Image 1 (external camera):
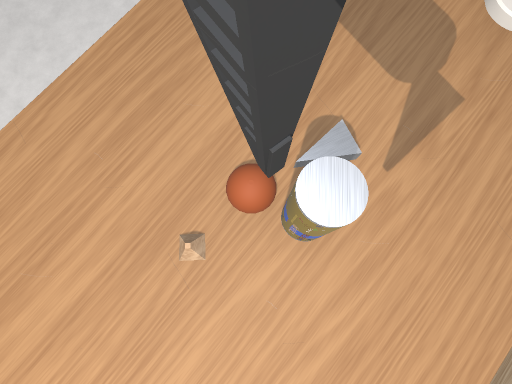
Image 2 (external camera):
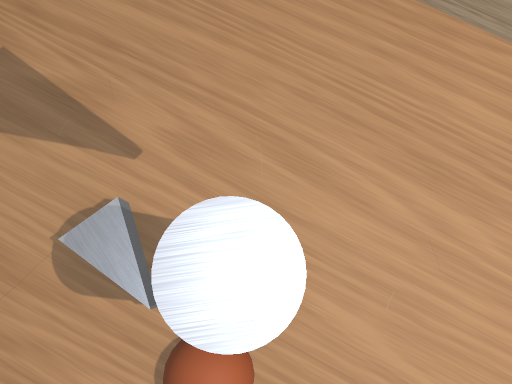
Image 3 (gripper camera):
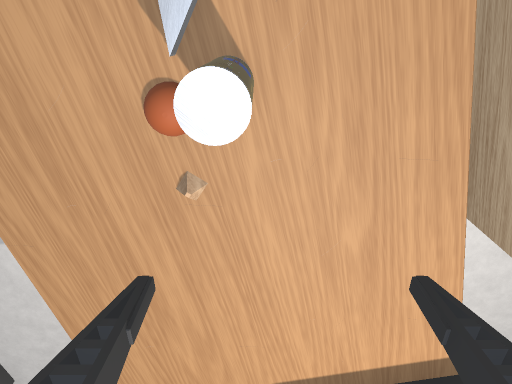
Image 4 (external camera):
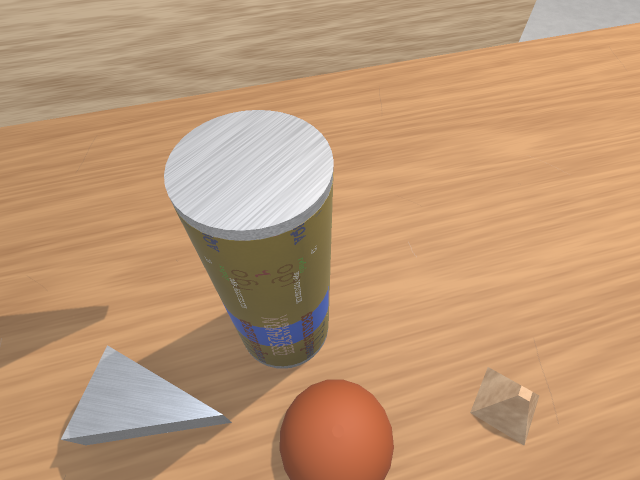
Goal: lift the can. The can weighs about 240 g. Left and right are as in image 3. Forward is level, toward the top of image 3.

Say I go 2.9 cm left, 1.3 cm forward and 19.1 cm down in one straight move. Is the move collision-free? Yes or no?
Yes
